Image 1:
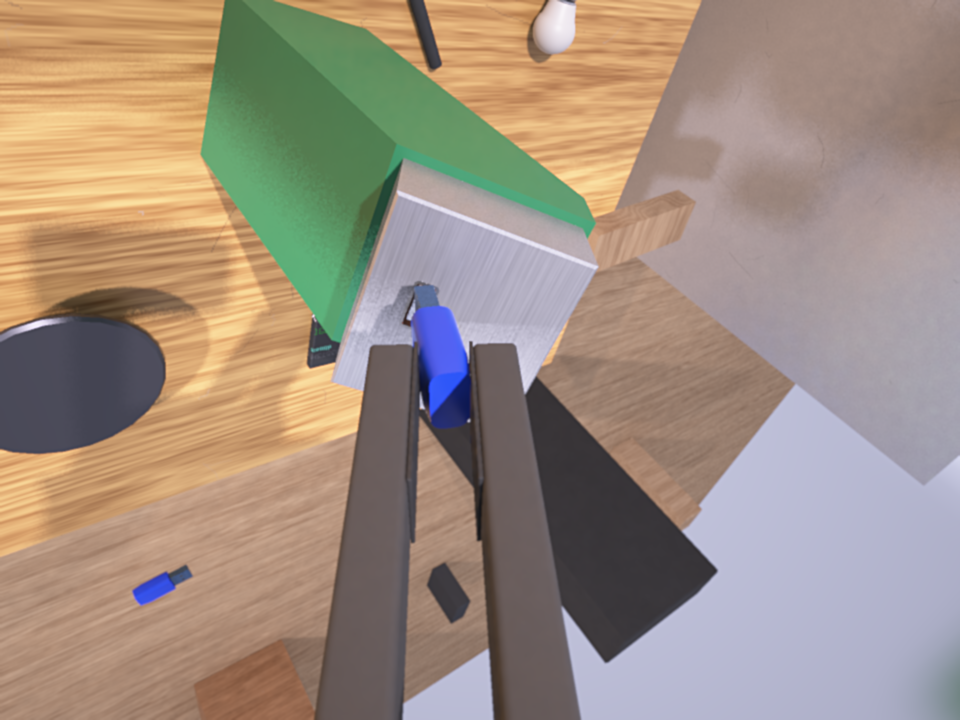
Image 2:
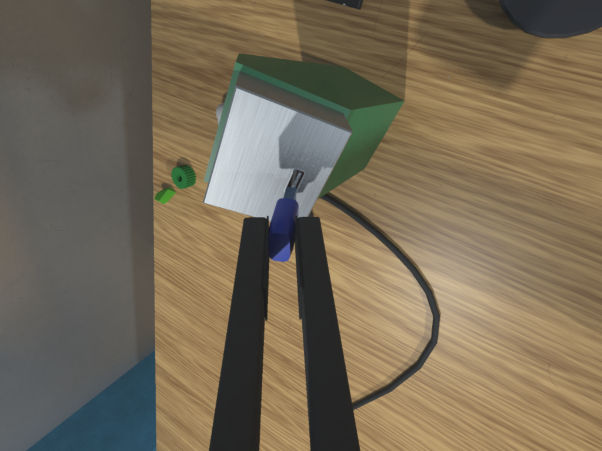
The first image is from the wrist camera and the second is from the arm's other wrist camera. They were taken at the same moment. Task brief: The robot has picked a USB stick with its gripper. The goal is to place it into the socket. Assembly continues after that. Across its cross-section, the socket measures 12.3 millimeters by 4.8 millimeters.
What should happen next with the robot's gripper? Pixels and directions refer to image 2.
Tilt the USB stick's tail end 10° right and 2° away from the camera, pivoting on its tip. Turn it 21° clockwise, as seen from its tail end. Move the USB stick 2.2 mm right and 4.0 mm towards the camera. Then guide it straight in.
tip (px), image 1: (424, 307)
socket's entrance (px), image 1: (418, 307)
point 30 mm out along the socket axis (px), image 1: (411, 381)
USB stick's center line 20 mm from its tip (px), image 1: (438, 358)
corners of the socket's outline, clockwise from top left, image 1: (417, 283), (436, 289), (419, 329), (401, 323)
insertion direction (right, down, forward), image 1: [-0.03, -0.58, 0.81]
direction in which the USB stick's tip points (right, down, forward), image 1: [-0.21, -0.58, 0.78]
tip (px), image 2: (291, 198)
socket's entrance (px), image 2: (294, 181)
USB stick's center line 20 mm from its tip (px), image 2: (284, 225)
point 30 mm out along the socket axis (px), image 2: (299, 221)
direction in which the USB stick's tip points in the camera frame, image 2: [0.11, -0.60, 0.80]
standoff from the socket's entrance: 7.4 mm
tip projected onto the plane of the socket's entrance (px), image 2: (290, 189)
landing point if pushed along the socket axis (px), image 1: (425, 292)
